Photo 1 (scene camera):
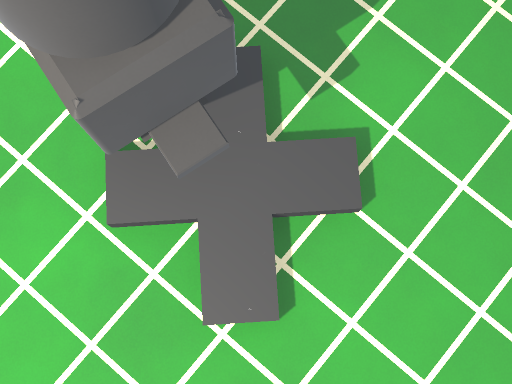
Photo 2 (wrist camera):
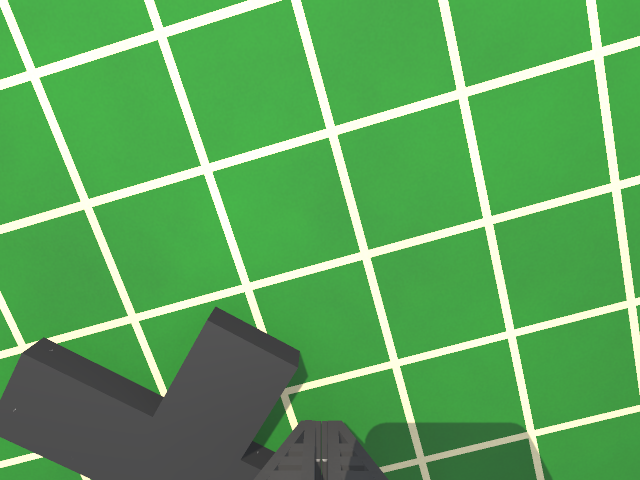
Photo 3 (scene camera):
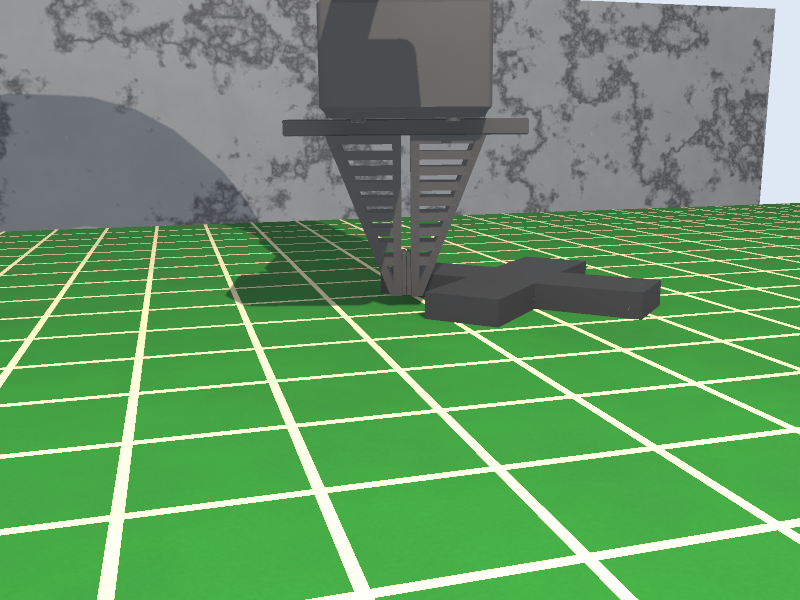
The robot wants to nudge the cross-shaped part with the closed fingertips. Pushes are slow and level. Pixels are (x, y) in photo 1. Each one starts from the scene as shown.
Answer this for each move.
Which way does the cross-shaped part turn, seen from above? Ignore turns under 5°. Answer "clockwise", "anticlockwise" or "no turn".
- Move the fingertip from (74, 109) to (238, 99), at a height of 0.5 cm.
clockwise
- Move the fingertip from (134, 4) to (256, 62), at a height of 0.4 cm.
clockwise
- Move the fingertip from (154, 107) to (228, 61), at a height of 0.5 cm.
clockwise
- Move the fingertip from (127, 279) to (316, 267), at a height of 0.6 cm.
anticlockwise
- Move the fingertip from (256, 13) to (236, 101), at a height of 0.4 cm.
no turn
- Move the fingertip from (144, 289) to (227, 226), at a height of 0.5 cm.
anticlockwise
